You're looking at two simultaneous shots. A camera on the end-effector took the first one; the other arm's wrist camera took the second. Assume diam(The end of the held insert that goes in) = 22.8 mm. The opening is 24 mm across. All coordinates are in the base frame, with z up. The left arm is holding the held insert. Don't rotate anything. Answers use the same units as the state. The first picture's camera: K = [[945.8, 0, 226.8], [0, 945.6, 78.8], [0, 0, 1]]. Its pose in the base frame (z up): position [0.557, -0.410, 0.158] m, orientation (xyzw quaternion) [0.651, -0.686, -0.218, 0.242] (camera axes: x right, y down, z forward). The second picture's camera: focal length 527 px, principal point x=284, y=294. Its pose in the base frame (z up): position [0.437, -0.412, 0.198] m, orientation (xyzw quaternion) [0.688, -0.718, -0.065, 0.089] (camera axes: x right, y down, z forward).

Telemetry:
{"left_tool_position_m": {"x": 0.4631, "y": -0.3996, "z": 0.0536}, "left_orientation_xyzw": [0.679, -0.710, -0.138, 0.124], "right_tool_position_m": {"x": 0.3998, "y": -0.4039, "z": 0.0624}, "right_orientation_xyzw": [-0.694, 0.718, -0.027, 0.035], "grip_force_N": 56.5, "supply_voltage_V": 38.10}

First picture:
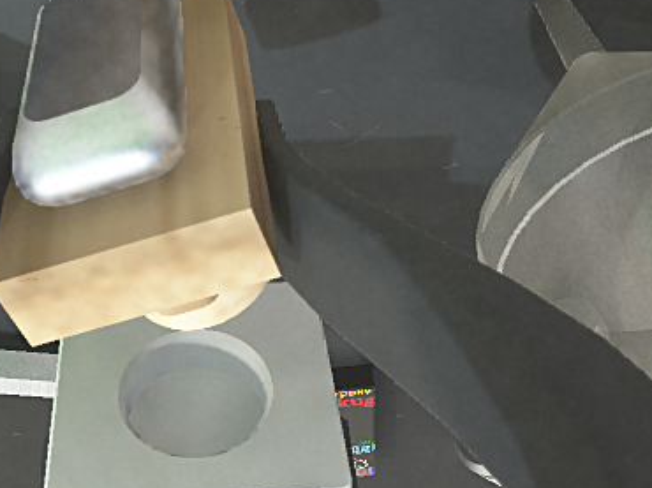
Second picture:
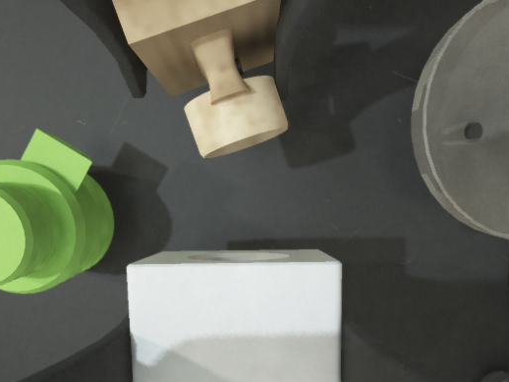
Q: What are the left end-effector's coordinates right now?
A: {"x": 0.4631, "y": -0.3996, "z": 0.0536}
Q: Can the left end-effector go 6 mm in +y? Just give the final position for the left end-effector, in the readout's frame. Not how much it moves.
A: {"x": 0.4631, "y": -0.3936, "z": 0.0536}
